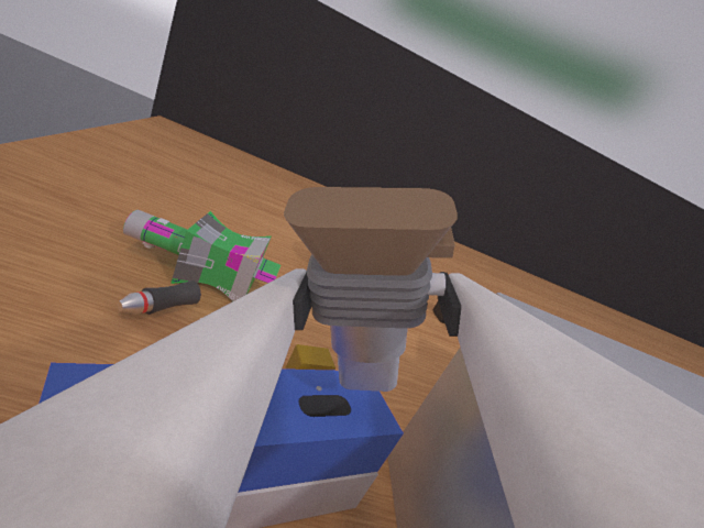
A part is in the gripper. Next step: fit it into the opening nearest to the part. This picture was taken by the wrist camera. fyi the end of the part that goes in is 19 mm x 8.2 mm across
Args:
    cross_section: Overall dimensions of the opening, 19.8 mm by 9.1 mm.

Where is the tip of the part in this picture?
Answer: (368, 379)
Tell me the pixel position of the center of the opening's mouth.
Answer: (325, 405)
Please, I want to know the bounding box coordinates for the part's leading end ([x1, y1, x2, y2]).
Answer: [340, 369, 395, 391]
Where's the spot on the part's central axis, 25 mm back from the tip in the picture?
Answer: (368, 330)
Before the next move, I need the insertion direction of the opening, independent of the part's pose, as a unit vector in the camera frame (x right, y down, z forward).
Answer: [-0.41, 0.84, 0.36]
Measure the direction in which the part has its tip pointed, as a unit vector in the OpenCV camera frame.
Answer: [0.02, 0.76, 0.65]
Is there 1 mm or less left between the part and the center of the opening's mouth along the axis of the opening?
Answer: no
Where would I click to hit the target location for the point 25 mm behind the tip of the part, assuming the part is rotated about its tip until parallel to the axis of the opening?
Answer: (402, 320)
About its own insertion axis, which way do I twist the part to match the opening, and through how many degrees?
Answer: Counterclockwise, through 26 degrees.
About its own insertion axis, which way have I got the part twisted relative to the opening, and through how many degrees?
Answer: Clockwise, through 26 degrees.
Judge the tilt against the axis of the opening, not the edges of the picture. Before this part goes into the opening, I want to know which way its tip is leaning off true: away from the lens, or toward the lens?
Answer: Away from the lens
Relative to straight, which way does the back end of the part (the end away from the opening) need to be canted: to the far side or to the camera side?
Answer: Far side
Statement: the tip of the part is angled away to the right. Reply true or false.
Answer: true
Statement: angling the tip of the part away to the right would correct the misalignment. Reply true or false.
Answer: false
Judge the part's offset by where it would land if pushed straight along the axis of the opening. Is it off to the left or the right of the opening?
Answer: right
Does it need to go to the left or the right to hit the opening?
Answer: left
